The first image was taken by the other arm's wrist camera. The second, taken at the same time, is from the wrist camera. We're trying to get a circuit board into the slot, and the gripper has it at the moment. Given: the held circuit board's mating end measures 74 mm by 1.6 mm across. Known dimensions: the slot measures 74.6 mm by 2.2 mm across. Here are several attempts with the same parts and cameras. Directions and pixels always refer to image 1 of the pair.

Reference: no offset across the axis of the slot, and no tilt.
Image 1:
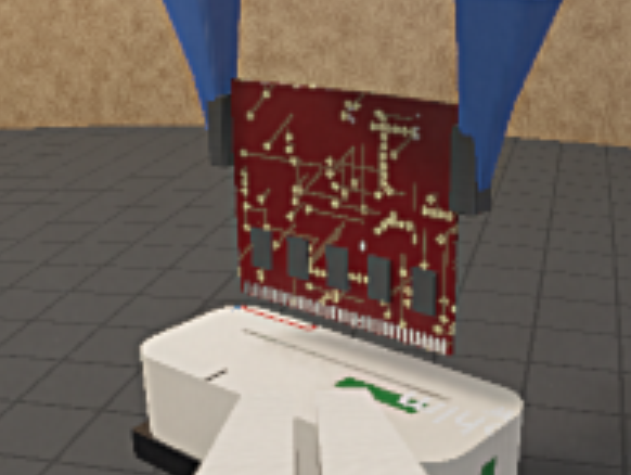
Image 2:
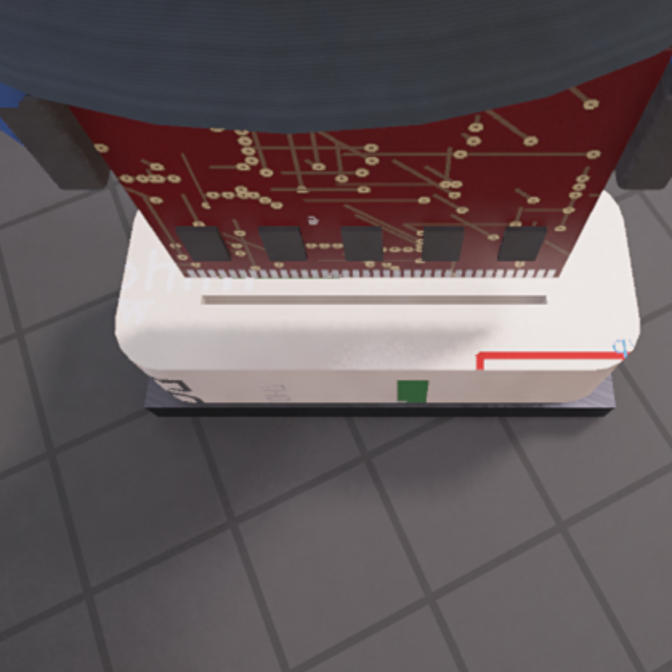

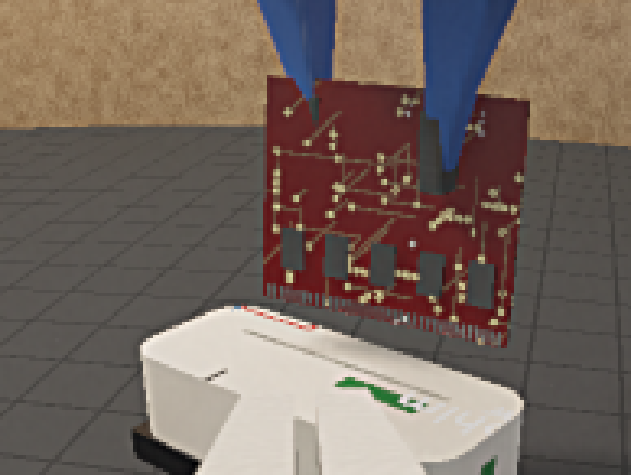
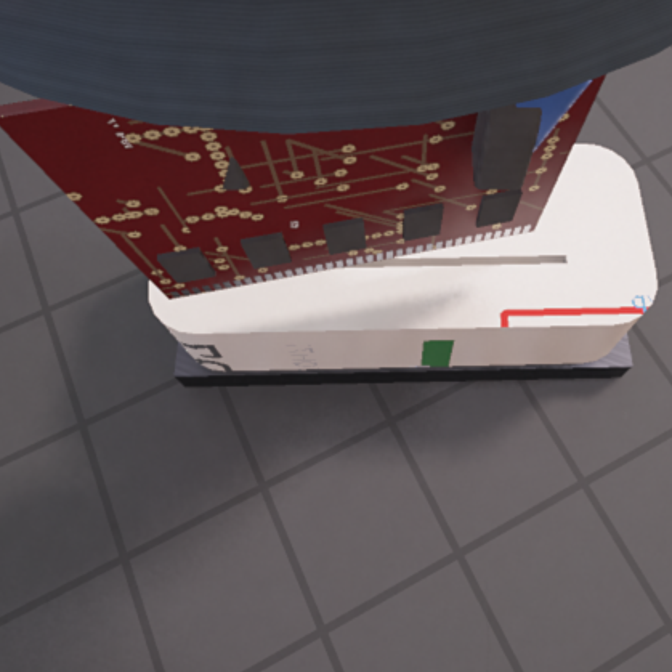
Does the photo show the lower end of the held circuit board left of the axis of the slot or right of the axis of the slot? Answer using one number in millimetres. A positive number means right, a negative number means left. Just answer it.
+10.9
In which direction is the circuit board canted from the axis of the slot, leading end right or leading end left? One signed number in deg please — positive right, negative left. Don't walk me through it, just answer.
-3
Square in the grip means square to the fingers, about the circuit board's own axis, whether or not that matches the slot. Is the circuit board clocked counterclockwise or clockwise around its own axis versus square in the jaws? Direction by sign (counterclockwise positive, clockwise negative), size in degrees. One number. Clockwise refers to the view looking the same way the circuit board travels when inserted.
+12
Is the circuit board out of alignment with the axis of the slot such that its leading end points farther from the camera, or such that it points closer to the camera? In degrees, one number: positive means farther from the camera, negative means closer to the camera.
-3
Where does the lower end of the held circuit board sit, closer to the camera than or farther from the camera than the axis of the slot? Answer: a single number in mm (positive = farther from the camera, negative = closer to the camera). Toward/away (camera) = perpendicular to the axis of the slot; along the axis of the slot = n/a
-1.0
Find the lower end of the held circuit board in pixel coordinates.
[378, 319]
